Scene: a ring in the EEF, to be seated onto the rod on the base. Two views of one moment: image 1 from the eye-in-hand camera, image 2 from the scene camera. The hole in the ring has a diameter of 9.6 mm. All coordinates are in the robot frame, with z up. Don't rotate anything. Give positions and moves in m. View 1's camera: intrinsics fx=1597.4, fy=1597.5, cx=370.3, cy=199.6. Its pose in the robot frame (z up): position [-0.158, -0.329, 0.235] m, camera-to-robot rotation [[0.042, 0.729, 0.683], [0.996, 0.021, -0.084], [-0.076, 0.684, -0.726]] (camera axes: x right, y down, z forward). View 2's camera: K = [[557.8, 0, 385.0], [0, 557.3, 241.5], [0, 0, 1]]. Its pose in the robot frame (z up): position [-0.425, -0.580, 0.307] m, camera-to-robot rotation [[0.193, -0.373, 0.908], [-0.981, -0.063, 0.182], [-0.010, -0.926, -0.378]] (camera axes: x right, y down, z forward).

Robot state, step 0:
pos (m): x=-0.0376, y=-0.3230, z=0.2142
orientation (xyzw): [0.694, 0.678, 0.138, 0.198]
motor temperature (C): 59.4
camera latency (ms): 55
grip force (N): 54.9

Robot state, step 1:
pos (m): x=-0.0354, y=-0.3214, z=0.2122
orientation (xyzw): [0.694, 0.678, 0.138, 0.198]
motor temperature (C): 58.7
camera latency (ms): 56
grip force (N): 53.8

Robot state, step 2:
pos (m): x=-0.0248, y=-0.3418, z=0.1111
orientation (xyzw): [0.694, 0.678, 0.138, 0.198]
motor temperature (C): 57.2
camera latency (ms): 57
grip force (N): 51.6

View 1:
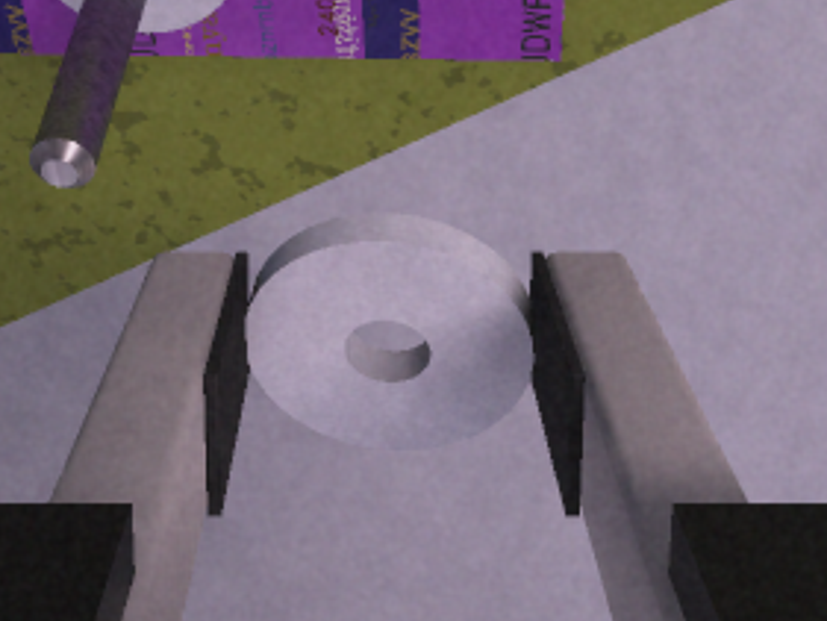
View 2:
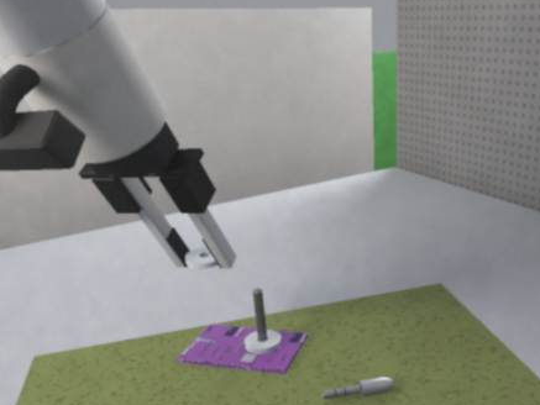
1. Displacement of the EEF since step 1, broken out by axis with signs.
x=0.0106, y=-0.0204, z=-0.1011

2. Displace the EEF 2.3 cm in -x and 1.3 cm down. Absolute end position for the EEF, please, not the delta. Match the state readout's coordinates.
x=-0.0478, y=-0.3418, z=0.0981

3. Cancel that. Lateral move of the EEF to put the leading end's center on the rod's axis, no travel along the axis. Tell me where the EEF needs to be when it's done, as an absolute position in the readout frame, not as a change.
x=-0.0236, y=-0.3859, z=0.1111
